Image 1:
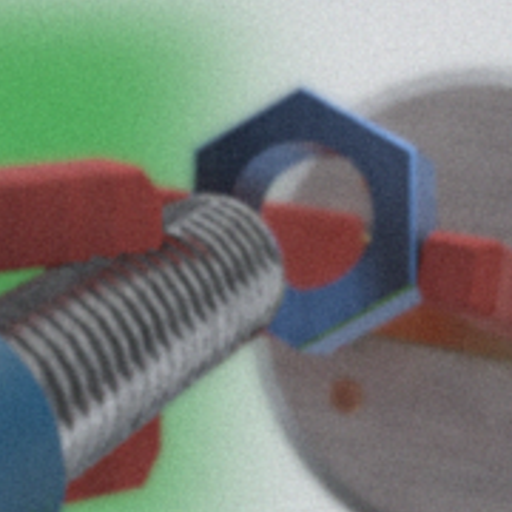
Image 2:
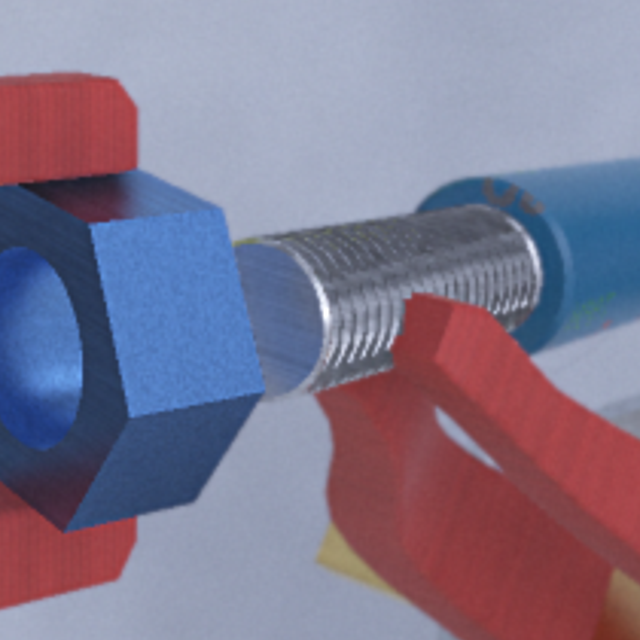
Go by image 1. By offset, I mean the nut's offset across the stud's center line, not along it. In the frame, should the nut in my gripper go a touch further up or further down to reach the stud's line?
down
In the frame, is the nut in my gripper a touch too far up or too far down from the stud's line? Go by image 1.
up
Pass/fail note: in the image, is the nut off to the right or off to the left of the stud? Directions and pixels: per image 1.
Off to the right
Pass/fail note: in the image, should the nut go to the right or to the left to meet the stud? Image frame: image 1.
To the left
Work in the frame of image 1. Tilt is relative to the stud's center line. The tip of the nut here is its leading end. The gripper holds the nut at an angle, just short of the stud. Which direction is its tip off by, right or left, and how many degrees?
Right, 5 degrees
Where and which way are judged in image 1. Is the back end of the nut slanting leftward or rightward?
It slants leftward.
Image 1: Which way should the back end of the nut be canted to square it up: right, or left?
It should be canted right.
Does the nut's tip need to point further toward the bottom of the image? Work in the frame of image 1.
Yes
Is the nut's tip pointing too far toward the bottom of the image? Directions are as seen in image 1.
No
